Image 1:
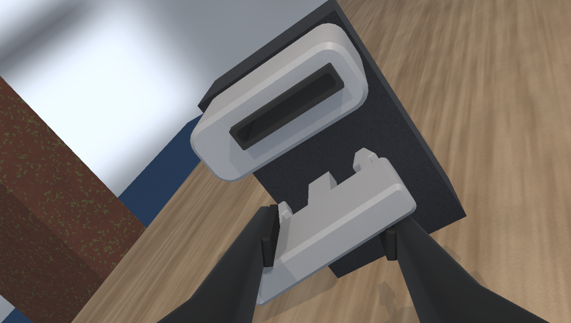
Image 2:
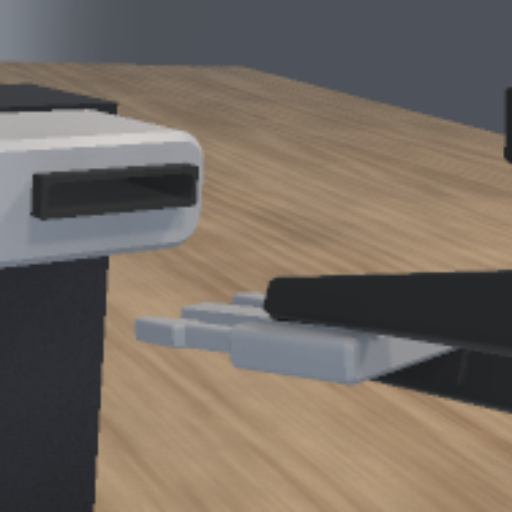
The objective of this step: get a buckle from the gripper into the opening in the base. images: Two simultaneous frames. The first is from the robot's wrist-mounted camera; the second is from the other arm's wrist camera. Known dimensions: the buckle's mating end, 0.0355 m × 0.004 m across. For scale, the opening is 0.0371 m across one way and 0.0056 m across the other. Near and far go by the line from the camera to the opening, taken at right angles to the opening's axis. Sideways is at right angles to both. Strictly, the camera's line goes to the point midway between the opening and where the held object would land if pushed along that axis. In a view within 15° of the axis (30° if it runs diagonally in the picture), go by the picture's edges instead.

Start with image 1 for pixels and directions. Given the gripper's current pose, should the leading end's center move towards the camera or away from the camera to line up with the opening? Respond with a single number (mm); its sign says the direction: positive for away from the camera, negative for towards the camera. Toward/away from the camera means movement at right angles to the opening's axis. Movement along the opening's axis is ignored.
-13.9
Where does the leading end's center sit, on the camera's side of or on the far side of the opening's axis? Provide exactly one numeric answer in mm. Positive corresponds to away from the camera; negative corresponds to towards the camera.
13.9
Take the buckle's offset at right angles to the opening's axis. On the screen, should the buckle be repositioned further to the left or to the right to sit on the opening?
It should be repositioned further to the left.
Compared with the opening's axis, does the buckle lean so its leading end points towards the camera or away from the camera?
Away
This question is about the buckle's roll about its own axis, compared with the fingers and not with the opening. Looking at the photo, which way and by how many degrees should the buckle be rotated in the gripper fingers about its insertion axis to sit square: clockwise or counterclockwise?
clockwise, 31°
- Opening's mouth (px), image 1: (284, 110)
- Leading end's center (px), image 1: (322, 182)
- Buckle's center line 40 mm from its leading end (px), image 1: (325, 236)
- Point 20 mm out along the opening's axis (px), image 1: (279, 135)
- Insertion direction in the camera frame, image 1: [0.08, -0.45, 0.89]
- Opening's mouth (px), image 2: (122, 191)
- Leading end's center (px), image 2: (192, 315)
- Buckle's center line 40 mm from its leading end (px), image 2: (384, 337)
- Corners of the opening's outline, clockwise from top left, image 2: (48, 183), (193, 172), (191, 199), (46, 212)
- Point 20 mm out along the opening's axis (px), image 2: (192, 213)
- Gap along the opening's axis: 19.8 mm
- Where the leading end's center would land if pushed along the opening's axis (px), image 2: (123, 288)
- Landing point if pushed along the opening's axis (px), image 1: (323, 153)
